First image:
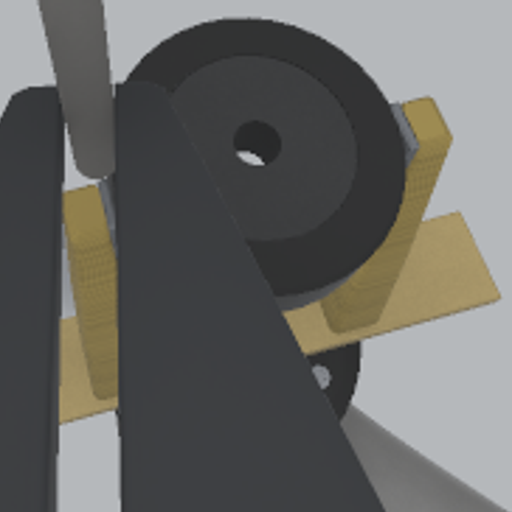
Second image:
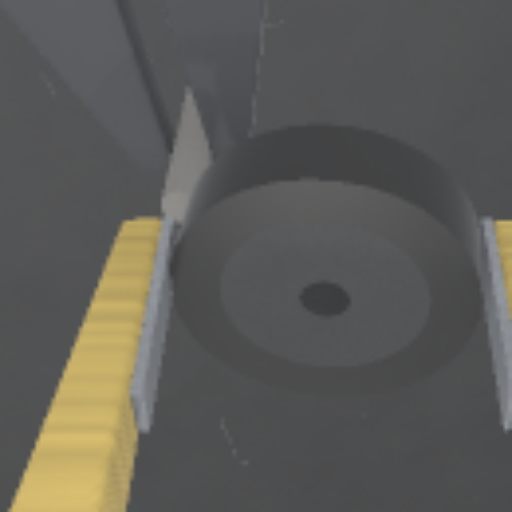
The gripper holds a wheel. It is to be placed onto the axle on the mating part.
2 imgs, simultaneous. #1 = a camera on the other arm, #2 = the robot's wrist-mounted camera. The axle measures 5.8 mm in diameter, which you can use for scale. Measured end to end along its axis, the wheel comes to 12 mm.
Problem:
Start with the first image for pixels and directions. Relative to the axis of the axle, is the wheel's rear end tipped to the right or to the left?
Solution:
Left
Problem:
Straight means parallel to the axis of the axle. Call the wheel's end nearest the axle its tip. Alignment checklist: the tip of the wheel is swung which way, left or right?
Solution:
right
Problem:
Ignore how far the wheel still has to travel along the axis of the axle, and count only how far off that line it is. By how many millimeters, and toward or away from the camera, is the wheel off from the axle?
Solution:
6.4 mm away from the camera.
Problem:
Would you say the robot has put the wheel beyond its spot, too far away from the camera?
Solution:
Yes
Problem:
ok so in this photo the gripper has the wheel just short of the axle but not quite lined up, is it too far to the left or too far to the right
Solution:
too far to the right
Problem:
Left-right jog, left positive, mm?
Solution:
21.0 mm
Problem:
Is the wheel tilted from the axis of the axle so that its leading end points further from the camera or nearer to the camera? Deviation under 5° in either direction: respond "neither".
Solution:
neither
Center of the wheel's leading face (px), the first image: [257, 142]
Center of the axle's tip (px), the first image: [96, 158]
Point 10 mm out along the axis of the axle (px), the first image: [101, 185]
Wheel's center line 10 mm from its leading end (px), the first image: [246, 168]
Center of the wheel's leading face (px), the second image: [332, 239]
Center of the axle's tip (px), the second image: [181, 207]
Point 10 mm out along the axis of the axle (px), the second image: [171, 254]
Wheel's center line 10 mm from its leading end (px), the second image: [326, 291]
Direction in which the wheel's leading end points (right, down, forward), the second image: [0.06, -0.69, 0.72]
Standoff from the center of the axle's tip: 6.9 mm
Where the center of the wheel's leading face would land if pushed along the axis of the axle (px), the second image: [334, 206]
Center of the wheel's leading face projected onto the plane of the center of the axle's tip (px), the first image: [262, 121]
